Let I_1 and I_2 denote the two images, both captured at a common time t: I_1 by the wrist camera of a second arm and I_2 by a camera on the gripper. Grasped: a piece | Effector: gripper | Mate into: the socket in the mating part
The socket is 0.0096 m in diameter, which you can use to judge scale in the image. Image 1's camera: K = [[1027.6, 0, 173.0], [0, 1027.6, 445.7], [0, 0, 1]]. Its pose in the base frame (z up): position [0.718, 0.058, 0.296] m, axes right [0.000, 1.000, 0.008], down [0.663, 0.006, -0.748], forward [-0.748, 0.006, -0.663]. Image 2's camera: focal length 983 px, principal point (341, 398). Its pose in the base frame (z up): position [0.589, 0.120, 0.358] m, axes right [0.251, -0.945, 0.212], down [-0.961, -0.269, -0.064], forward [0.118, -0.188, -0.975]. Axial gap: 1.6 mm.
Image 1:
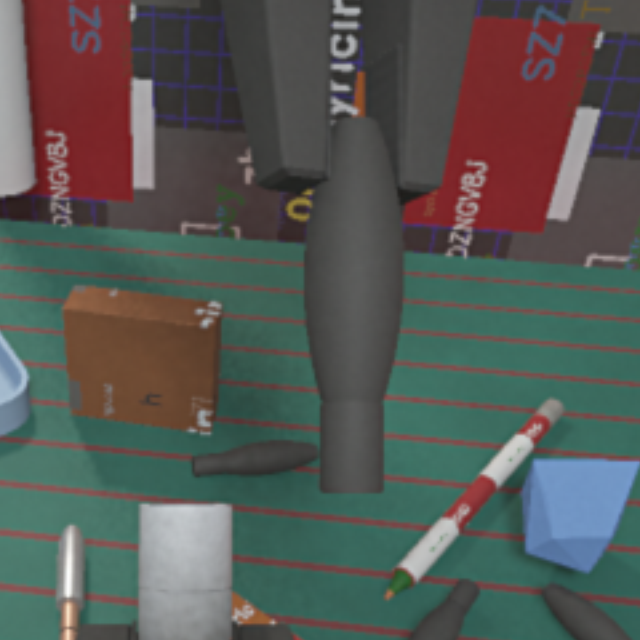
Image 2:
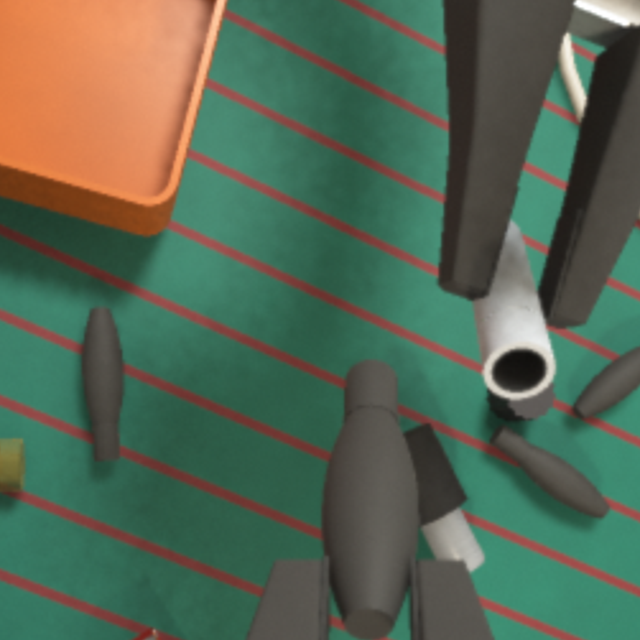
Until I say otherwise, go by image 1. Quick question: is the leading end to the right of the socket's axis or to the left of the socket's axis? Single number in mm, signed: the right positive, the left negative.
23
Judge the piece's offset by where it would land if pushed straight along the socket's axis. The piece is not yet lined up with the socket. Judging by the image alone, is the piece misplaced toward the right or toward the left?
Toward the right
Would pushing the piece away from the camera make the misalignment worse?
Yes
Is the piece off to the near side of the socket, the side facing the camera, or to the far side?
far
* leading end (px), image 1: (351, 493)
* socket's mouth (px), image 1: (185, 504)
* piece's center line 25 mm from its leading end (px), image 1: (352, 317)
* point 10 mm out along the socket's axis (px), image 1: (186, 429)
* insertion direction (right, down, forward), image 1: [-0.01, 1.00, -0.04]
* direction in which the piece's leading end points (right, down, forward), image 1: [-0.02, 1.00, -0.03]
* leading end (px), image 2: (371, 379)
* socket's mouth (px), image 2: (519, 370)
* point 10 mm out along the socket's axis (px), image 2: (526, 407)
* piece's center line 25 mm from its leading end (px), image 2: (370, 478)
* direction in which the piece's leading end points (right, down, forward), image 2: [0.03, -0.61, 0.79]
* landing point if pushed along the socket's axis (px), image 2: (371, 374)
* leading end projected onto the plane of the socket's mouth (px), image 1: (351, 504)
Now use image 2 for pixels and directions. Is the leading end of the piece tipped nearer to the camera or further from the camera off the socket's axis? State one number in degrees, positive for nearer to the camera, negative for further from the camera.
0
